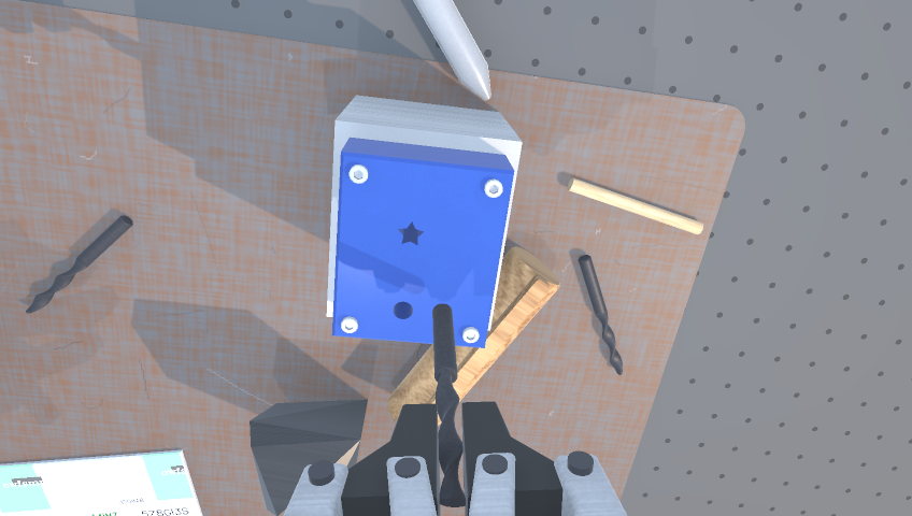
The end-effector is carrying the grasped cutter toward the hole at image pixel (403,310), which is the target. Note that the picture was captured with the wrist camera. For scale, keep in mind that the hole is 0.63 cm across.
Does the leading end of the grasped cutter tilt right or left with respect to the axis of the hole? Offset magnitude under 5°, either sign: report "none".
none

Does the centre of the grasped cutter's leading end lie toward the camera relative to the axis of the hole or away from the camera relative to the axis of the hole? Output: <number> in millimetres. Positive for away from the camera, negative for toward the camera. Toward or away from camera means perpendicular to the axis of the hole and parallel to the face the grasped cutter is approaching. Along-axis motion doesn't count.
-4.1

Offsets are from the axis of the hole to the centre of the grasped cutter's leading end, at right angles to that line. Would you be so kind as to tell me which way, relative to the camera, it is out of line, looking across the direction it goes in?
Toward the camera

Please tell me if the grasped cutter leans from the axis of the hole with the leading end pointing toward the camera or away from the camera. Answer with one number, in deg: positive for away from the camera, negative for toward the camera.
-6

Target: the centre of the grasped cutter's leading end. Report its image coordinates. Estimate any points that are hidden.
[442, 310]

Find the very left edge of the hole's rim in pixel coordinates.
[393, 310]

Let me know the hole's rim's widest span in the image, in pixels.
20 px

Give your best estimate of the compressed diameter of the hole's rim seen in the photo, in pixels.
17 px

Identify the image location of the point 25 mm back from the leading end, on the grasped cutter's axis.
[445, 364]

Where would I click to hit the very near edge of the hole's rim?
[403, 301]

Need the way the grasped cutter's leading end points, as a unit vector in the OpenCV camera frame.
[-0.05, -0.48, 0.88]

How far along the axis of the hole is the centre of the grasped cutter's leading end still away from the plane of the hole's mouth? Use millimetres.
7.4 mm

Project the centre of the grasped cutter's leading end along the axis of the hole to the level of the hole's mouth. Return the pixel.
[441, 299]

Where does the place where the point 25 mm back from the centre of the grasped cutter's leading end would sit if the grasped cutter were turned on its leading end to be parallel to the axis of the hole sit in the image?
[444, 356]
